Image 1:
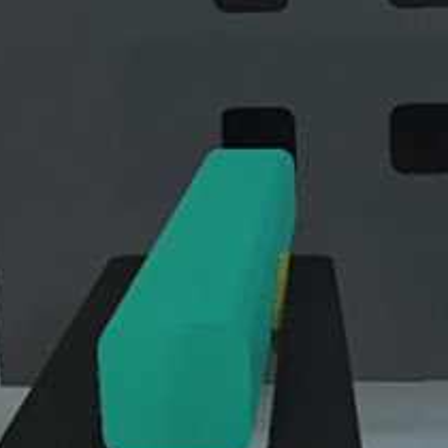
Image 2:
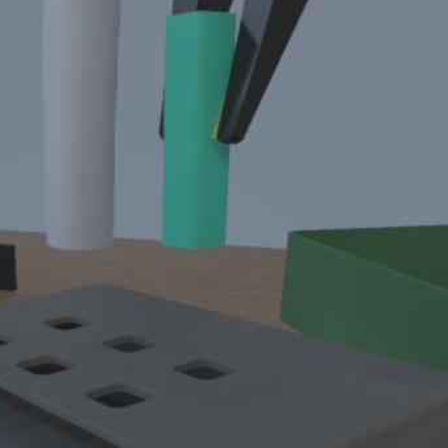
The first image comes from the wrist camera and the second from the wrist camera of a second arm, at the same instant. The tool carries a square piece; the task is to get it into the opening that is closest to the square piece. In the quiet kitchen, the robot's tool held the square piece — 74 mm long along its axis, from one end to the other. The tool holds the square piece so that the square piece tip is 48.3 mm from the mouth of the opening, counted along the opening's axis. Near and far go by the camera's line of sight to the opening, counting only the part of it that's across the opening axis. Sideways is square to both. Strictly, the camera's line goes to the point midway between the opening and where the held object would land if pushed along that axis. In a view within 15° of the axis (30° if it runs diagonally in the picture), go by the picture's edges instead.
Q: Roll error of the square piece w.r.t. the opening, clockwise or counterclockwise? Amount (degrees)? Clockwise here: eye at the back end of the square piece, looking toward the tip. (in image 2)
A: clockwise, 1.8°
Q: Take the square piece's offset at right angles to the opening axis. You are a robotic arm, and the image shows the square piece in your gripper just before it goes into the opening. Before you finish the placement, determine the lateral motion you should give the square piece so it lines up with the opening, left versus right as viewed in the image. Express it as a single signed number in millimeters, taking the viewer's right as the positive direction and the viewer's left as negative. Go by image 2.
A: +6.7 mm
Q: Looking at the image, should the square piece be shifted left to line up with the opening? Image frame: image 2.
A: No
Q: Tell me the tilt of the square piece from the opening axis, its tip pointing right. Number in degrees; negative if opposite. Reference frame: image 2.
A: 1.1
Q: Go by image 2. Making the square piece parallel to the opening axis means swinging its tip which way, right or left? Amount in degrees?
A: left, 1.1°
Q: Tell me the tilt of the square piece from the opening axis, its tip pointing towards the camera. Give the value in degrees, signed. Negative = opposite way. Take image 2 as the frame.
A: 0.9
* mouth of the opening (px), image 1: [258, 144]
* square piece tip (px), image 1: [250, 191]
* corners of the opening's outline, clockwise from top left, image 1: [217, 108], [294, 106], [297, 180], [222, 182]
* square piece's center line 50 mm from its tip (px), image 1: [208, 303]
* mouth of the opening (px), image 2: [204, 368]
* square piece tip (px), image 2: [193, 243]
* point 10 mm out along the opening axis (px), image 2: [205, 344]
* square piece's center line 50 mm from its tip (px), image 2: [198, 94]
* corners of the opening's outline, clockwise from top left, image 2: [168, 367], [203, 357], [240, 369], [205, 381]
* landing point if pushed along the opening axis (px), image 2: [187, 367]
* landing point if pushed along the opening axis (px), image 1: [277, 129]
